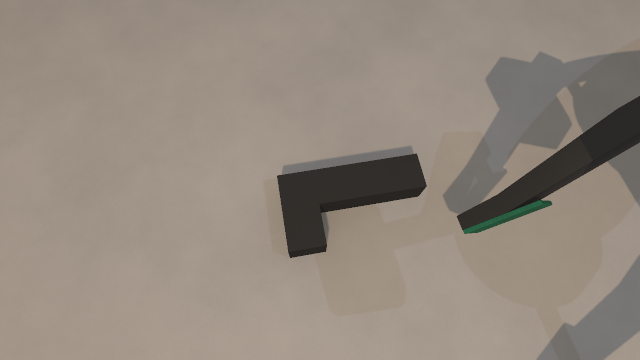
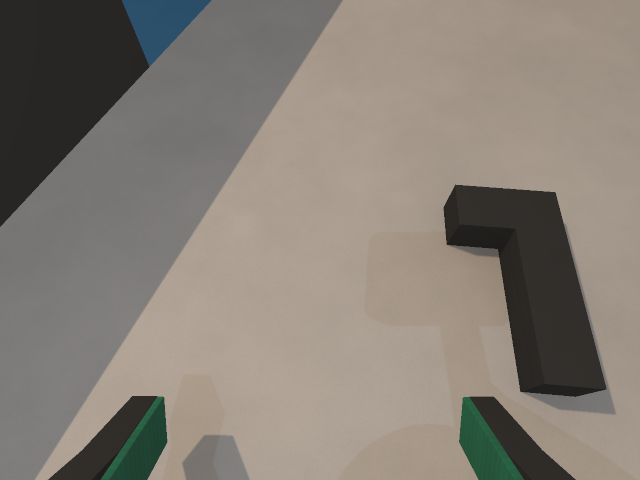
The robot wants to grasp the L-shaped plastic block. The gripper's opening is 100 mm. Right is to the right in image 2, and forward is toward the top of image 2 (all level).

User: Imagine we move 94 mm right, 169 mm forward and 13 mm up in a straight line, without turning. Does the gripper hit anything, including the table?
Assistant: No
